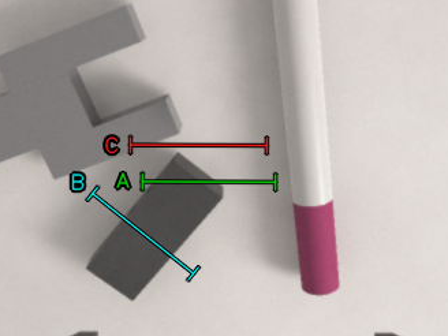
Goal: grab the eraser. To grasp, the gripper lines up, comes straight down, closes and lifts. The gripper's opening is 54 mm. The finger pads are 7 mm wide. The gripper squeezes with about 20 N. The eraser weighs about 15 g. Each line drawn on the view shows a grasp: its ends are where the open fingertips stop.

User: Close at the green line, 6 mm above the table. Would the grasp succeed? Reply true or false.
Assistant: false
